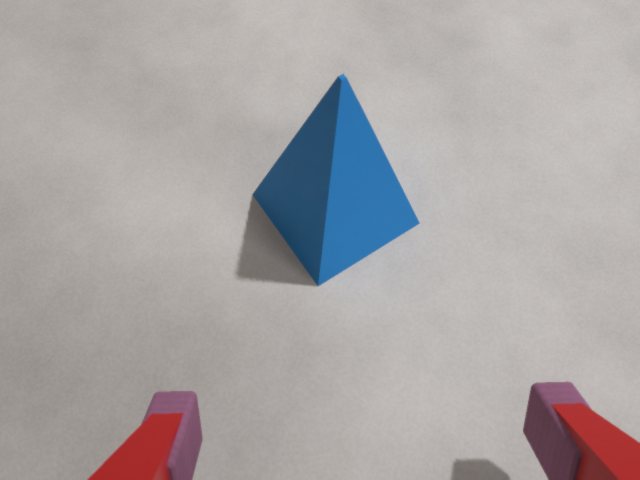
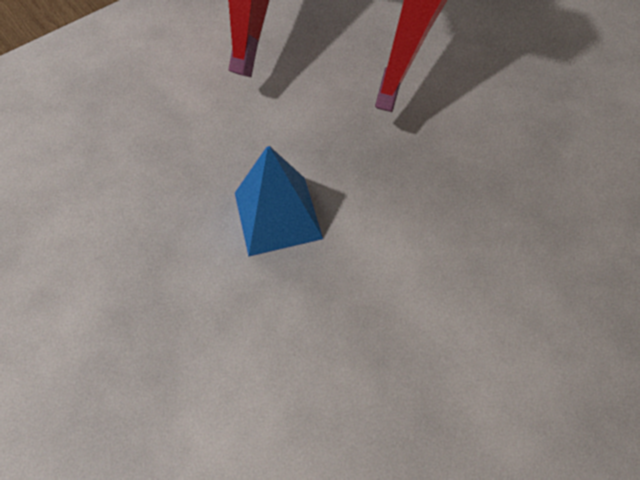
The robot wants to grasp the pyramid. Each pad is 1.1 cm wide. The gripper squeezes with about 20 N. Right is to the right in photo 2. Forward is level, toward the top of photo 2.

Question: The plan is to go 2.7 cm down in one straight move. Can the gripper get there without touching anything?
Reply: No
